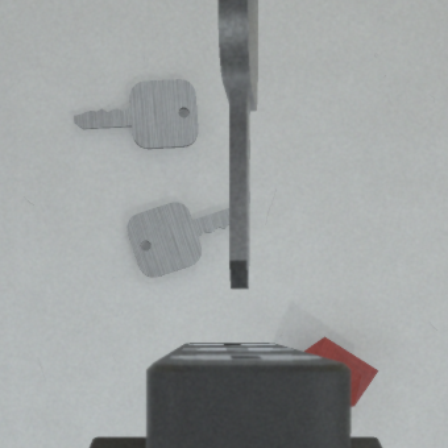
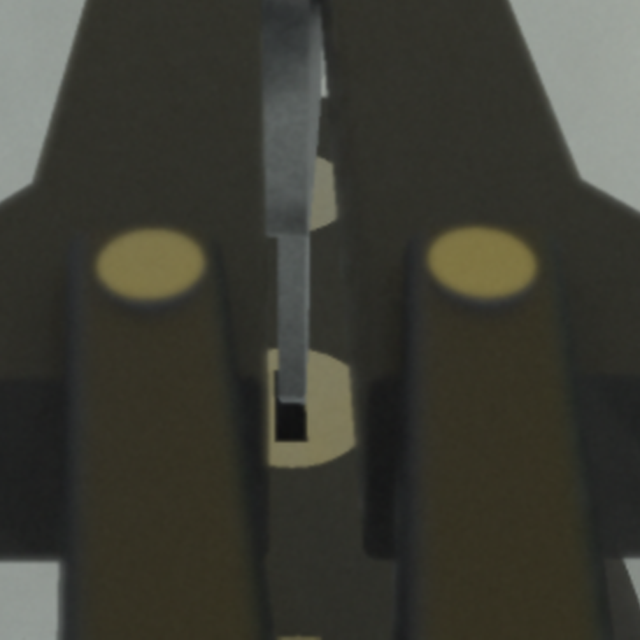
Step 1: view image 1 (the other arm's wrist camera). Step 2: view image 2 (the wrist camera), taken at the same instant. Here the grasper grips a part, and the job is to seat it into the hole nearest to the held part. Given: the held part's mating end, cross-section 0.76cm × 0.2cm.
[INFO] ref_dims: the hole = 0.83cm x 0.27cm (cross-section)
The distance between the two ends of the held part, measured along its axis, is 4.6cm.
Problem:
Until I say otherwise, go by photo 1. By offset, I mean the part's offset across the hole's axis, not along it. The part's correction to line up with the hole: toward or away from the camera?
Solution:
Away
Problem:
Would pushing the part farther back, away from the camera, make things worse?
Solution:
No
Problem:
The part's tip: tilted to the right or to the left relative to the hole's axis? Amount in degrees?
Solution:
0 degrees
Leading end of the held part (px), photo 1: (239, 288)
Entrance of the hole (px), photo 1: (237, 349)
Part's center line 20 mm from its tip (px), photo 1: (240, 110)
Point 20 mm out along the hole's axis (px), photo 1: (237, 181)
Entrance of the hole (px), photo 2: (290, 405)
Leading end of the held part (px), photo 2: (294, 392)
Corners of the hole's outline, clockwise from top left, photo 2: (273, 370), (304, 370), (308, 442), (275, 442)
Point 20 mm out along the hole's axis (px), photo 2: (291, 206)
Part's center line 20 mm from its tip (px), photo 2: (295, 178)
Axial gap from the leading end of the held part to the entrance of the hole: 7.0 mm
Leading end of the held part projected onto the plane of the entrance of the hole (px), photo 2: (293, 461)
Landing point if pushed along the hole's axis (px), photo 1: (239, 350)
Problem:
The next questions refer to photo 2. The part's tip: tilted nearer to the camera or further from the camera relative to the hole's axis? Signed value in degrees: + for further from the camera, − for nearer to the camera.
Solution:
0
